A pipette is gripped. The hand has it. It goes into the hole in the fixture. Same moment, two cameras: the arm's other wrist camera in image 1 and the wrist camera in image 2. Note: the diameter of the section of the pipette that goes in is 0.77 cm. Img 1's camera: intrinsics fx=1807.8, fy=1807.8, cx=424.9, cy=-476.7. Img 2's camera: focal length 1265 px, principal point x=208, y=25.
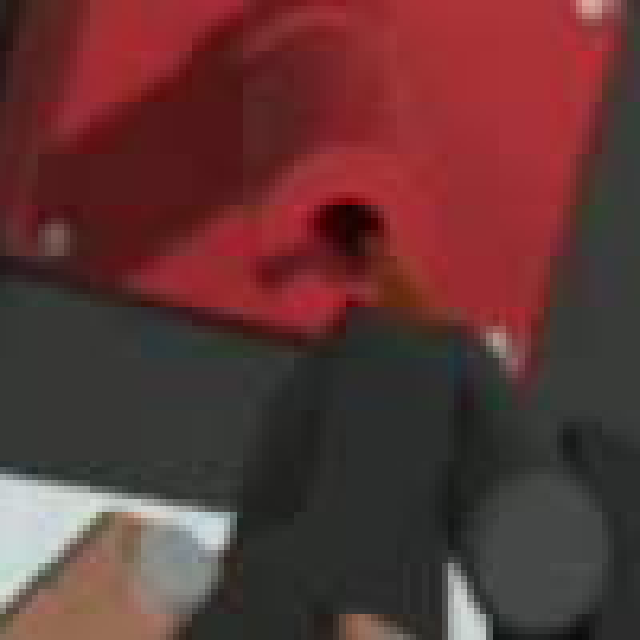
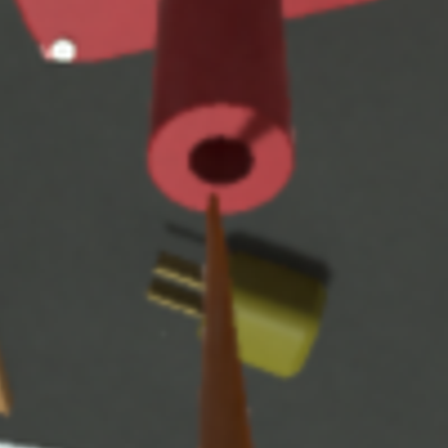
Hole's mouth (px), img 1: x=345, y=241
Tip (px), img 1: x=370, y=240
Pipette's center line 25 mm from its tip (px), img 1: x=404, y=305
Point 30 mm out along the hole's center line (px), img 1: x=366, y=373
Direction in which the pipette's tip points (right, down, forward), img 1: [-0.16, 0.14, 0.98]
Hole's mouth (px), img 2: x=220, y=161
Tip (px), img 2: x=213, y=196
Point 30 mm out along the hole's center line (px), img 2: x=221, y=324
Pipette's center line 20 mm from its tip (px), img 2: x=219, y=320
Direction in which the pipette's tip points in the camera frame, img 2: [-0.04, -0.70, 0.71]
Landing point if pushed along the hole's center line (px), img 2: x=213, y=175
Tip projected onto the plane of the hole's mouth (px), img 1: x=367, y=224
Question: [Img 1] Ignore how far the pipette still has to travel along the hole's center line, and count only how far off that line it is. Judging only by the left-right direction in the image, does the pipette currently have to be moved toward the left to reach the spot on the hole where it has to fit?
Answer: Yes
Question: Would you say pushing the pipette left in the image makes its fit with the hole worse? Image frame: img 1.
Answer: No
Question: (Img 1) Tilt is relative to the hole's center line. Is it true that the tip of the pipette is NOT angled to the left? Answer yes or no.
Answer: no
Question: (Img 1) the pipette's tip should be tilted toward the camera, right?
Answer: yes
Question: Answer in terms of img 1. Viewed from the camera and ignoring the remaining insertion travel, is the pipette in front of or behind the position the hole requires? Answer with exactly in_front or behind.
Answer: in_front
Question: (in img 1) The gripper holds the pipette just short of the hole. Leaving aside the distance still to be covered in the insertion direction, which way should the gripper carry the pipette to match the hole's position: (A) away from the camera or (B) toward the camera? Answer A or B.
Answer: A
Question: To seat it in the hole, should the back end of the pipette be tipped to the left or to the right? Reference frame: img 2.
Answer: left
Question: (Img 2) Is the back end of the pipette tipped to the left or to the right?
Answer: right
